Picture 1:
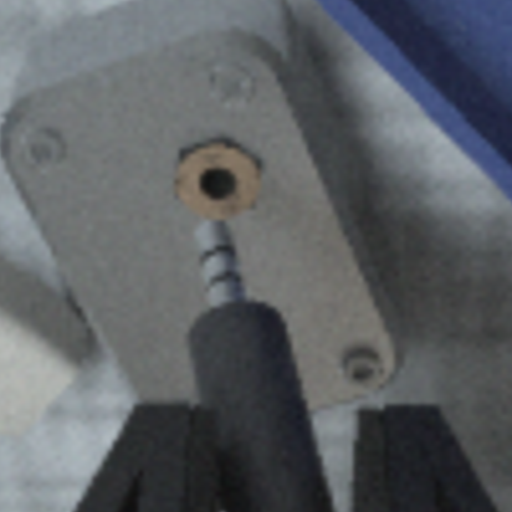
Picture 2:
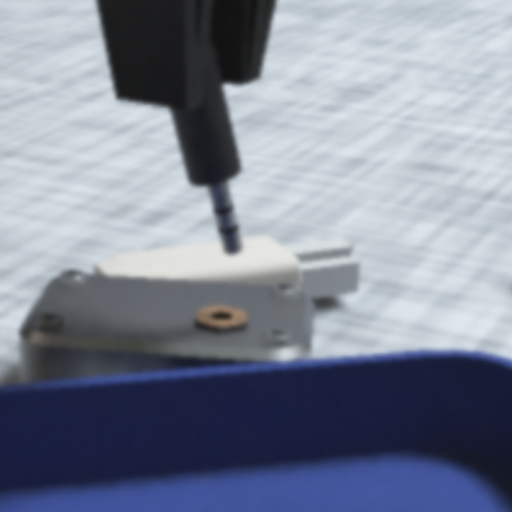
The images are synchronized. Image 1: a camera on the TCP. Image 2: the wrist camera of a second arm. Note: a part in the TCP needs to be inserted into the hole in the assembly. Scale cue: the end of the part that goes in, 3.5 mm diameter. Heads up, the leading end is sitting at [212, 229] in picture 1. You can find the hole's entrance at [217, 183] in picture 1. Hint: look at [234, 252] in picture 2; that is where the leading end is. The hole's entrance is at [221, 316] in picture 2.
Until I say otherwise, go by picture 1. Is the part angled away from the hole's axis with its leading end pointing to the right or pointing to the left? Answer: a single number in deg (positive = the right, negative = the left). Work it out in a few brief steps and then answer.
Leading end at [212, 229]
30 mm back along its center line: [269, 475]
If it were straight, that would be at [197, 429]
The difference has a component of 76.8 px to the right
At about 12.4 px/mm, that's 76.8 / 12.4 = 6.2 mm
Its back end leans asin(6.2 / 30) = 12° that way, so its leading end points to the left
=> -12

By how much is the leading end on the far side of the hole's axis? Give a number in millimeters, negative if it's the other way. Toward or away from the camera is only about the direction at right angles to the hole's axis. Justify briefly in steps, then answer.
Picture 1: leading end at [212, 229], hole at [217, 183]
Picture 2: leading end at [234, 252], hole at [221, 316]
Let g be the gap along the axis, d the offset away from picture 1's camera, and s the offset to the right in picture 1
s ≈ -0.2 mm
In picture 1 it looks 4.4 mm out along the axis: 0.51 g + 0.86 d = 4.4
In picture 2 it looks 10.5 mm out along the axis: 0.93 g + 0.19 d - 0.32 s = 10.5
Solving: g = 11.6 mm, d = -1.8 mm
=> -1.8

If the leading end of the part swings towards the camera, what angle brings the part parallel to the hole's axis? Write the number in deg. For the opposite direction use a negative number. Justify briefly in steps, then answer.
Leading end at [212, 229]
30 mm back along its center line: [269, 475]
If it were straight, that would be at [197, 429]
The difference has a component of 49.0 px further from the camera
At about 9.32 px/mm, that's 49.0 / 9.32 = 5.3 mm
Its back end leans asin(5.3 / 30) = 10° that way, so its leading end points nearer to the camera
=> -10
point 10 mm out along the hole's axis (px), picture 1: [214, 235]
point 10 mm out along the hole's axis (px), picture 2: [223, 260]
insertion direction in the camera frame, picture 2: [-0.02, 0.89, 0.46]
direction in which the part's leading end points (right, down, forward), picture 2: [0.24, 0.83, 0.51]
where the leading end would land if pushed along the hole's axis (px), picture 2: [231, 318]
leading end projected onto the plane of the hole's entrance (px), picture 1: [216, 168]
